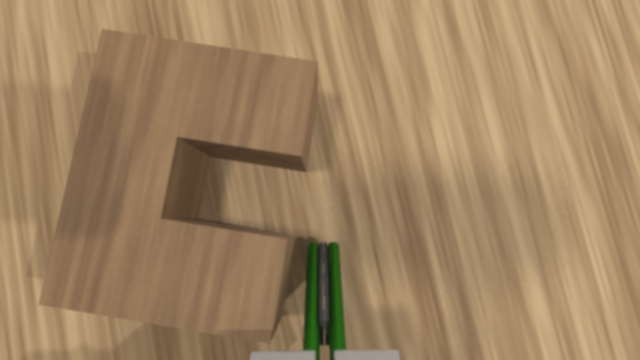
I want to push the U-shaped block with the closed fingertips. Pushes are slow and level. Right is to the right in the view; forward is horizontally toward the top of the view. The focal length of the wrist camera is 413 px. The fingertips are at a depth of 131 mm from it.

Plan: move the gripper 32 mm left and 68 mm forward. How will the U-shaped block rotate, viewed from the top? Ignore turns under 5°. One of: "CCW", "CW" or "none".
CCW

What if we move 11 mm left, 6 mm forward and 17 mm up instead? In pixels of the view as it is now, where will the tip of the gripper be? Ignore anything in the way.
(284, 234)

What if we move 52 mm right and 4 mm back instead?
(488, 266)
